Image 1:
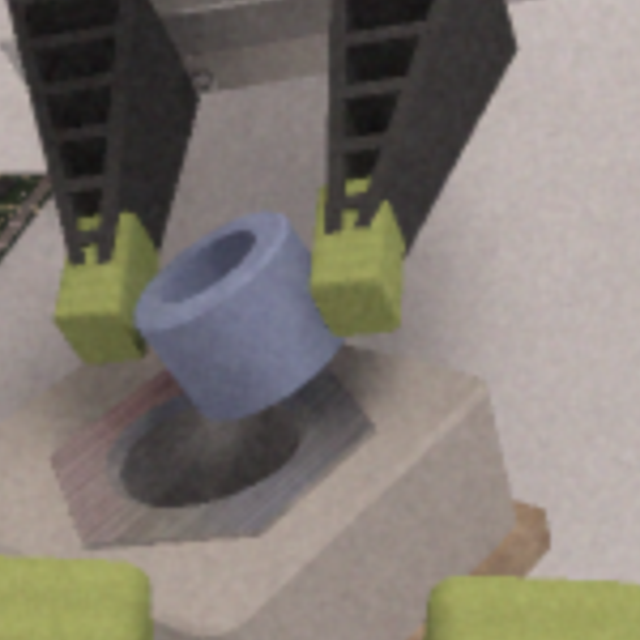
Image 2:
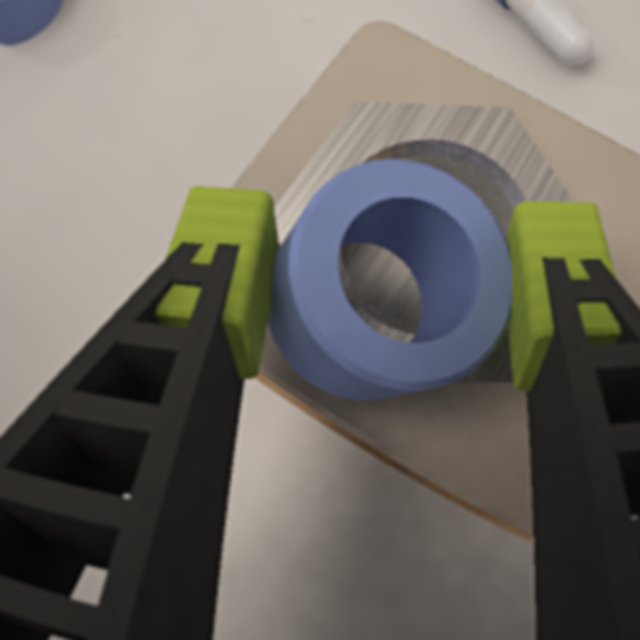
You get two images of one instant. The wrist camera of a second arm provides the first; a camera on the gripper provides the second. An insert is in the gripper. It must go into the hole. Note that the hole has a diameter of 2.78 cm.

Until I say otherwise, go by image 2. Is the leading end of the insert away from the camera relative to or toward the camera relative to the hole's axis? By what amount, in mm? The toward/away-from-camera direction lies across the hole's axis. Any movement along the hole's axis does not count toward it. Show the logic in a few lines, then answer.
Image 2: leading end at (363, 301), hole at (431, 232)
Image 1: leading end at (274, 359), hole at (206, 441)
Let g be the gap along the axis, d the offset away from image 2's camera, and s the offset to the right in image 2
s ≈ -8.8 mm
In image 2 it looks -11.2 mm out along the axis: 0.32 g + 0.94 d + 0.13 s = -11.2
In image 1 it looks 8.5 mm out along the axis: 0.85 g - 0.47 d + 0.23 s = 8.5
Solving: g = 5.4 mm, d = -12.6 mm
Answer: Toward, 12.6 mm
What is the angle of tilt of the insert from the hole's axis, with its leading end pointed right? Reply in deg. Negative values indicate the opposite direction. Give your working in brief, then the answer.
Leading end at (363, 301)
10 mm back along its center line: (387, 284)
If it were straight, that would be at (361, 284)
The difference has a component of 26.0 px right
At about 8.23 px/mm, that's 26.0 / 8.23 = 3.2 mm
Its rear end leans asin(3.2 / 10) = 19° that way, so its leading end points left
Answer: -19
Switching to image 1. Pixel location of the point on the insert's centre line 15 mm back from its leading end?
(219, 283)
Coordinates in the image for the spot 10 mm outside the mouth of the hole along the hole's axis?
(188, 385)
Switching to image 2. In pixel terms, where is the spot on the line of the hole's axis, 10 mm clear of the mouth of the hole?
(436, 209)
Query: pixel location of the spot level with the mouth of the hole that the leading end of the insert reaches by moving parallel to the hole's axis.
(364, 309)
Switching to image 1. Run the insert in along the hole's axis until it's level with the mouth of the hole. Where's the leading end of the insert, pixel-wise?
(283, 389)
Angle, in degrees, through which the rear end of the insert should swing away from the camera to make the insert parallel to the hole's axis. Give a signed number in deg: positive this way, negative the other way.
-6
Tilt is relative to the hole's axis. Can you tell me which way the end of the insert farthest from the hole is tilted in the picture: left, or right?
Left
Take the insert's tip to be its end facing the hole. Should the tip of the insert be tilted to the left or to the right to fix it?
The tip should be tilted to the left.
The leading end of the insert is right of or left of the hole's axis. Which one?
Right
